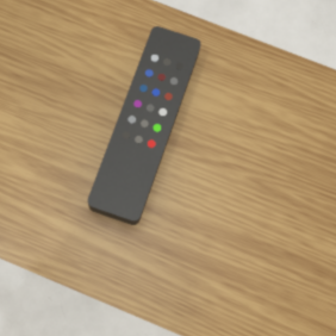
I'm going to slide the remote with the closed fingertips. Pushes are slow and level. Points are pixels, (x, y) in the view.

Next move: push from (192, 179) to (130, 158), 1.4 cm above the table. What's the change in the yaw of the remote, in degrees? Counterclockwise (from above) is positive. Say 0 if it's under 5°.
-16
